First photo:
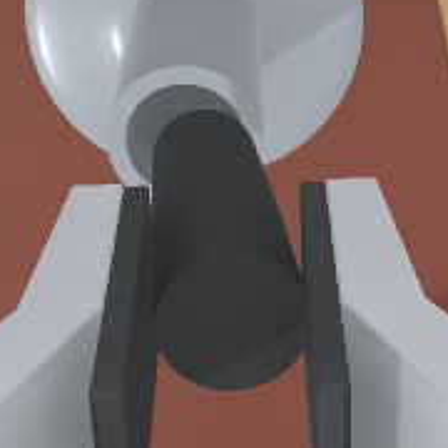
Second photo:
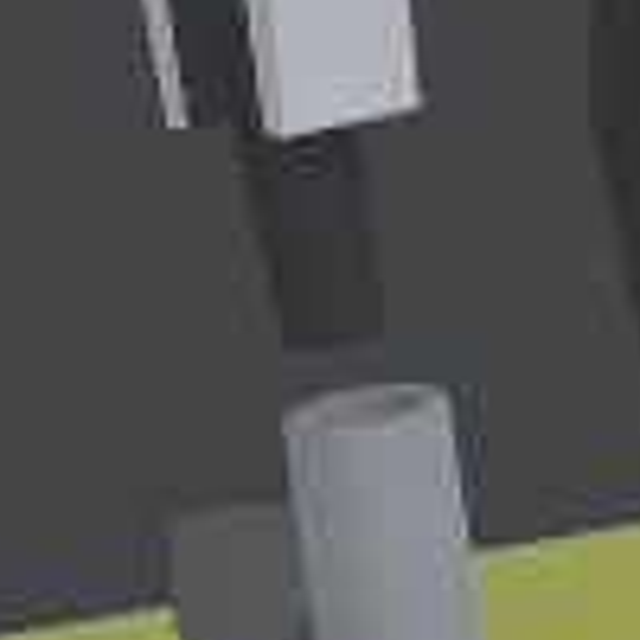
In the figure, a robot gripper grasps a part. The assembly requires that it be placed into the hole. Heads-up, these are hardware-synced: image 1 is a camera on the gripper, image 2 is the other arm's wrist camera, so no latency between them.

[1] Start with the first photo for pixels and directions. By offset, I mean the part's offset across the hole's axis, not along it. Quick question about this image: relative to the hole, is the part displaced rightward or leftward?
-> It's displaced rightward.

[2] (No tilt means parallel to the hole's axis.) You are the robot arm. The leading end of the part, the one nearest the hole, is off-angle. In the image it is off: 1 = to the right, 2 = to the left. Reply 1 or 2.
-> 2

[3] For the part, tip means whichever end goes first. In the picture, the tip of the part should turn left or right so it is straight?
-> right

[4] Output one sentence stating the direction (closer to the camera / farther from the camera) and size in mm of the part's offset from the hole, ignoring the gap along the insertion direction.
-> The part is 1.2 mm closer to the camera.
